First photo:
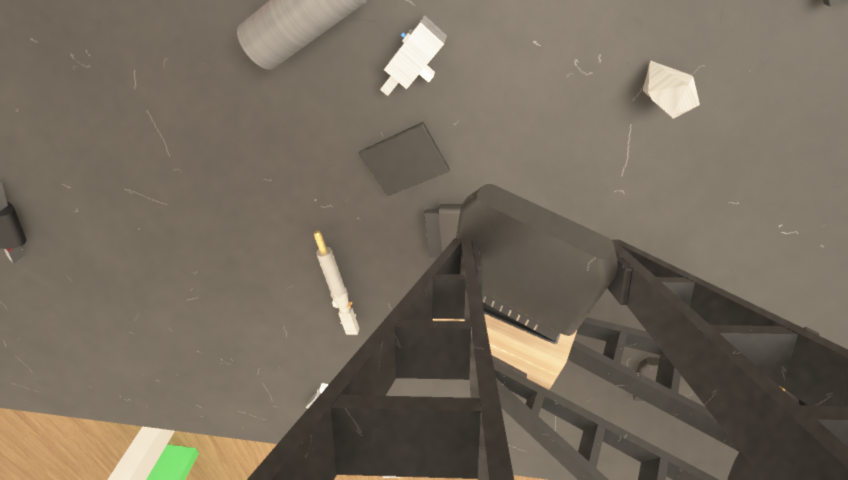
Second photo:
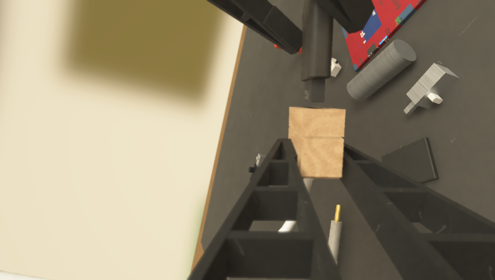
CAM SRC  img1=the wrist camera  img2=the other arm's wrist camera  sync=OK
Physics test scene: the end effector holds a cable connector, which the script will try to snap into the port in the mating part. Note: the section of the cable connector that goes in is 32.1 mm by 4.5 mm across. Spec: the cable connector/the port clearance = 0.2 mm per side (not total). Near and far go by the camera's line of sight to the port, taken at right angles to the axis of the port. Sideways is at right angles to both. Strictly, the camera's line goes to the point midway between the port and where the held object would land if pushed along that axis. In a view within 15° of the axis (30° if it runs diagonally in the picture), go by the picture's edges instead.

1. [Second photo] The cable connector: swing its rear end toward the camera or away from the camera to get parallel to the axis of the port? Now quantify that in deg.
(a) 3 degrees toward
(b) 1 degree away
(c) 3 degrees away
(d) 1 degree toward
c
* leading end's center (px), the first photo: (507, 308)
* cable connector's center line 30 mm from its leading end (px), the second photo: (315, 22)
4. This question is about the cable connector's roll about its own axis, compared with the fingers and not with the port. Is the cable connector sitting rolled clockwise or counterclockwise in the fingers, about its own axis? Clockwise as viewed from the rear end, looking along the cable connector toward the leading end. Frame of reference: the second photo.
clockwise
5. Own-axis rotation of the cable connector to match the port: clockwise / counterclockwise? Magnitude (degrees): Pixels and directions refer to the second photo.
counterclockwise, 5 degrees
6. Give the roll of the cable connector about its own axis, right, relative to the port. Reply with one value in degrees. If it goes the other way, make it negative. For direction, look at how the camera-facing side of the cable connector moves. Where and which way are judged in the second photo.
-5
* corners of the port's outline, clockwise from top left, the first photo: (460, 286), (560, 329), (555, 342), (453, 298)
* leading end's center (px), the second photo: (312, 100)
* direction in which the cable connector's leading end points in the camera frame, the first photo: [-0.04, 0.58, 0.81]
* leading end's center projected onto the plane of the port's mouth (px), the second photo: (312, 107)
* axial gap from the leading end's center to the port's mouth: 2.9 mm
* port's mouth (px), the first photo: (505, 313)
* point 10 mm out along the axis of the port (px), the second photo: (313, 82)
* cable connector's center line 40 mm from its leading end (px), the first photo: (539, 227)
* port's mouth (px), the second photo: (312, 107)
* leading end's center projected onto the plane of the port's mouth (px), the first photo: (505, 313)
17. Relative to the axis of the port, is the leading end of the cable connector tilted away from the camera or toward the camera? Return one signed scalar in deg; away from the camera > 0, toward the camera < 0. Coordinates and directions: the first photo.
1
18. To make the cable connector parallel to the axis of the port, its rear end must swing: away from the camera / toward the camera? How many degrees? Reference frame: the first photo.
away, 1 degree
